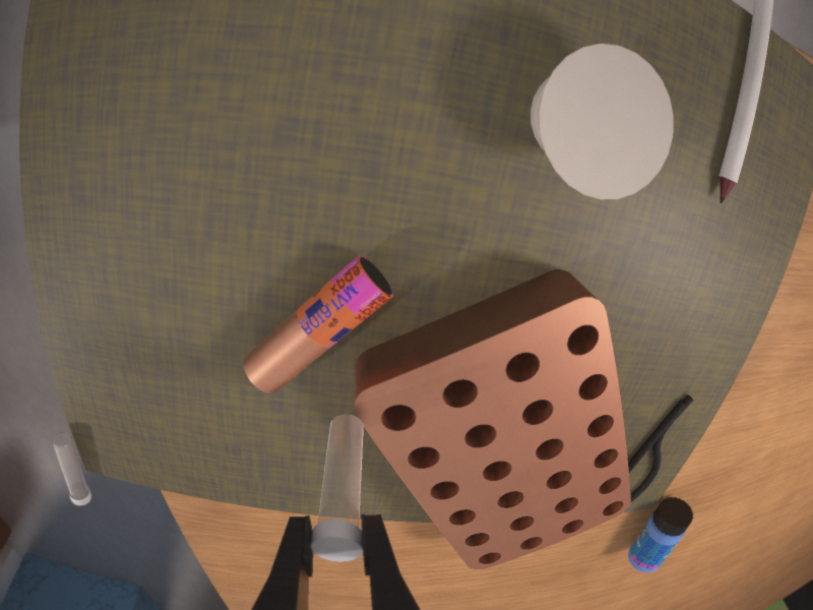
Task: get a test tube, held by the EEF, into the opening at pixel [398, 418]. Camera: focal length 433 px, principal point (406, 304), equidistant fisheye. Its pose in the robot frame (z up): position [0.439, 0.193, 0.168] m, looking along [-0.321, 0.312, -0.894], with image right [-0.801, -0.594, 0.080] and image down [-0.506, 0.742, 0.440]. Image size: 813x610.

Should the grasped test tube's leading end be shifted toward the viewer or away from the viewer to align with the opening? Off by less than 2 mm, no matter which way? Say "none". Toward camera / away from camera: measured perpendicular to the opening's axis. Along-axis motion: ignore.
none
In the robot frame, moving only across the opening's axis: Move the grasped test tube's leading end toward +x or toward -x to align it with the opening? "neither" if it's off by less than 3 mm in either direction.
-x
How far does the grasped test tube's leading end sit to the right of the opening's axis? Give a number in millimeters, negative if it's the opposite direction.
-22
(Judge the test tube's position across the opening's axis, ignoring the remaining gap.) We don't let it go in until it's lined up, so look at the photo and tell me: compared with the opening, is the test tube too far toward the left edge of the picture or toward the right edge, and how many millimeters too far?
Toward the left edge, 22 mm
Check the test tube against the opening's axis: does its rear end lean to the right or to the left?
left
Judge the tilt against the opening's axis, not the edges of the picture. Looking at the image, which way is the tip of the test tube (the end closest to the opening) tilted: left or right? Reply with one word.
right
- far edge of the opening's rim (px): (398, 430)
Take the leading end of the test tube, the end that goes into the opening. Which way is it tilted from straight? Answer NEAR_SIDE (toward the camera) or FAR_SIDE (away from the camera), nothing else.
NEAR_SIDE
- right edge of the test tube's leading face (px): (361, 425)
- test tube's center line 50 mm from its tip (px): (338, 525)
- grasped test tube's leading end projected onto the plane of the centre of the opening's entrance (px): (347, 420)
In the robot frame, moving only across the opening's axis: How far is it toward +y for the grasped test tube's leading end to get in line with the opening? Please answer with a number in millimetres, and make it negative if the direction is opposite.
-13
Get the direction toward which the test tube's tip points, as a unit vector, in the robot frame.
[-0.01, -0.05, -1.00]
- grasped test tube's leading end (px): (347, 424)
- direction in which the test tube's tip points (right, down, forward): [-0.04, -0.47, 0.88]
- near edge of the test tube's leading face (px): (346, 413)
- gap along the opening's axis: 3 mm
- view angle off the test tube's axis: 44.1 deg
